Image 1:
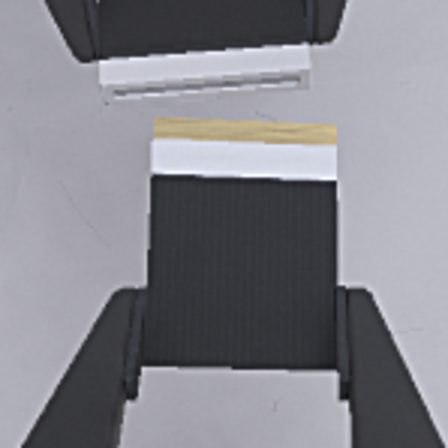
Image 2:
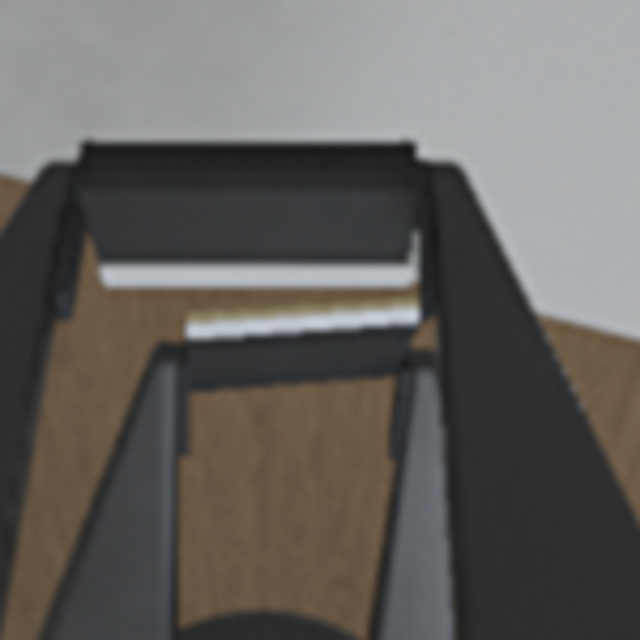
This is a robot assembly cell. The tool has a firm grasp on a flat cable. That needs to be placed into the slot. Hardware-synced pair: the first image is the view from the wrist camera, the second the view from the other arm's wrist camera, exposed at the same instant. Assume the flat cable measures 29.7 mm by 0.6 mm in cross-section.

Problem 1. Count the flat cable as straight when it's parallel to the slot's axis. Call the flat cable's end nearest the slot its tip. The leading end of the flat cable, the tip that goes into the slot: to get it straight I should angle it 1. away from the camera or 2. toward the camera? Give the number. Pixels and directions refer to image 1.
1
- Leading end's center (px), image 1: (245, 121)
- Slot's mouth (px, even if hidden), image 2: (257, 263)
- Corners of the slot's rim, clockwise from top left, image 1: (114, 91), (298, 77), (298, 83), (115, 97)
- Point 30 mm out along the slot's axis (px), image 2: (268, 365)
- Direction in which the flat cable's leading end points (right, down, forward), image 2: [0.08, -0.33, -0.94]
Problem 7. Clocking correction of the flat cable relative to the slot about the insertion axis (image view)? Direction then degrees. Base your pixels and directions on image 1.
CCW 6 deg
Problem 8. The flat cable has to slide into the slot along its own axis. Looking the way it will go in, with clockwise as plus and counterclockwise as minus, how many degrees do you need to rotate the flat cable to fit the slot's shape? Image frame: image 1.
-6°
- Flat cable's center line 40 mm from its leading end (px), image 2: (294, 381)
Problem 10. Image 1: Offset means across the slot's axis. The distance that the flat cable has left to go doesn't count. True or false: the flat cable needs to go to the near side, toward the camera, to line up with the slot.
False
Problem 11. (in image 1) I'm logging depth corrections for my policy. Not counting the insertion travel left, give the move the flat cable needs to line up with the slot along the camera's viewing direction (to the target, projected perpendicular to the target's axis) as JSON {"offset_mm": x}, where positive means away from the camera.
{"offset_mm": 1.4}
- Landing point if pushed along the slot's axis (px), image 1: (242, 79)
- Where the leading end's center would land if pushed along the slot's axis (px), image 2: (310, 273)
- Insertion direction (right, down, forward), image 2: [0.00, -0.48, -0.88]
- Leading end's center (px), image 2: (311, 305)
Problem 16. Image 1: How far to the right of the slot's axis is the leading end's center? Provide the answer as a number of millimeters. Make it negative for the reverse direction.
+6.0
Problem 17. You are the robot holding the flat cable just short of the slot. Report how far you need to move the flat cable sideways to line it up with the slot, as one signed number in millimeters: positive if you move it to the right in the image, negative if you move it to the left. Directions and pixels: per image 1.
-6.0 mm
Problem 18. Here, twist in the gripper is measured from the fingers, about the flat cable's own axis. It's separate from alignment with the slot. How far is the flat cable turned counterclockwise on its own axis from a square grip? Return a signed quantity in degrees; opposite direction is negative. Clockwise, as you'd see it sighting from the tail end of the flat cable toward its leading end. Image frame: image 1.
-6
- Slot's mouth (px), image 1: (206, 87)
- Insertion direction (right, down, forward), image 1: [-0.07, -0.90, 0.44]
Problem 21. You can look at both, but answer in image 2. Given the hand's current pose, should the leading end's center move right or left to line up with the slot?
Left
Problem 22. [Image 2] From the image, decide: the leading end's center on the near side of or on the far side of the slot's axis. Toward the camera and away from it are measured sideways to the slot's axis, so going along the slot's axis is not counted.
Near side
